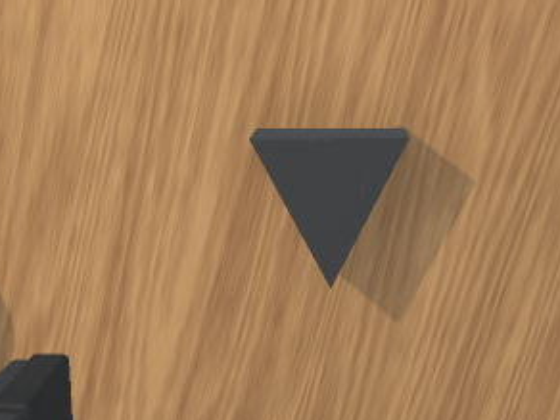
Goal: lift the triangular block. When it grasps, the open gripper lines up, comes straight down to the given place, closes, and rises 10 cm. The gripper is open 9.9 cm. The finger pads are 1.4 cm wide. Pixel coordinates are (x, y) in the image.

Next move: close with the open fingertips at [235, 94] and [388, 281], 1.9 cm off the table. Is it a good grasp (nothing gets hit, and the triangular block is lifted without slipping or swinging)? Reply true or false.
true
